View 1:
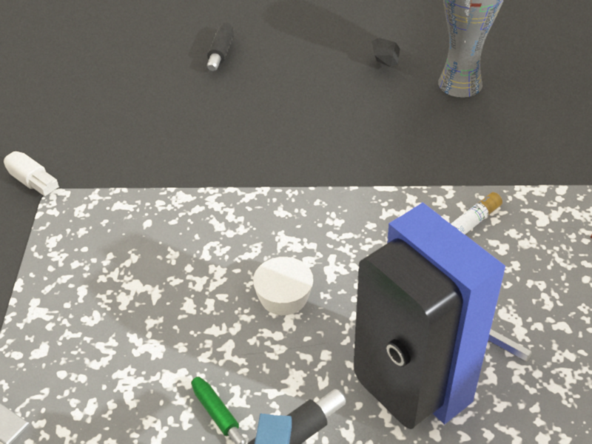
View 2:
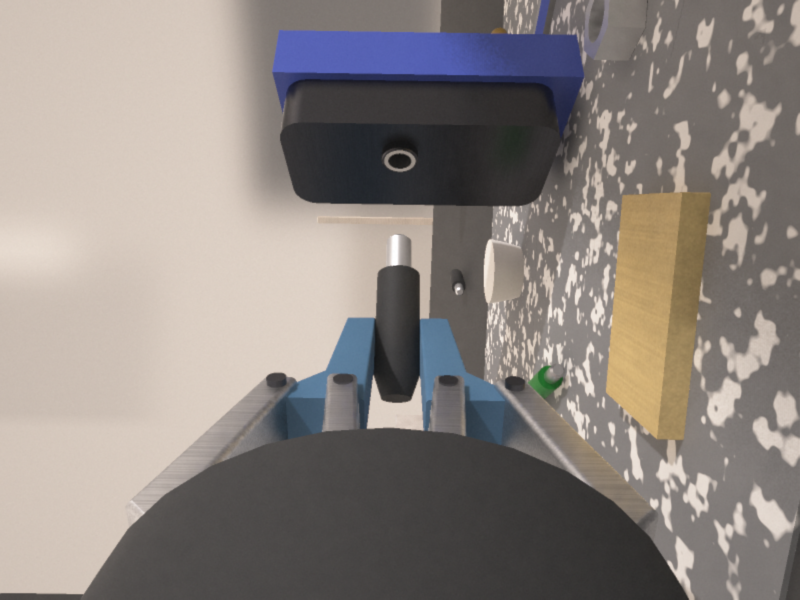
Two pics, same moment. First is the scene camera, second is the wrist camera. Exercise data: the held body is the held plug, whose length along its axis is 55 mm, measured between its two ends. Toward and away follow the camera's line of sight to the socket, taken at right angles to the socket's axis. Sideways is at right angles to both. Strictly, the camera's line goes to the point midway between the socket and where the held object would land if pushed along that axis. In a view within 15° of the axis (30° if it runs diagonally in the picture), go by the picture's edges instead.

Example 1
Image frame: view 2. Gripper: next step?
Shift the held plug 1 mm further from the camera. Then push it straight in.
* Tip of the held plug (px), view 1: (341, 395)
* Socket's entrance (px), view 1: (395, 355)
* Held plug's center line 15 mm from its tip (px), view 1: (315, 413)
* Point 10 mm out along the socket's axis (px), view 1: (379, 366)
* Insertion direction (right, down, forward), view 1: [0.78, -0.46, 0.42]
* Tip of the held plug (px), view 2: (399, 238)
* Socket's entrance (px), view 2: (399, 161)
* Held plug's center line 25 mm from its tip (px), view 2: (398, 306)
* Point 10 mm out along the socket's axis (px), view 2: (399, 183)
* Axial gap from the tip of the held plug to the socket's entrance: 33 mm
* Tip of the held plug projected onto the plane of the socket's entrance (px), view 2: (400, 160)
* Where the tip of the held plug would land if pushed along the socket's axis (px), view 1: (395, 356)
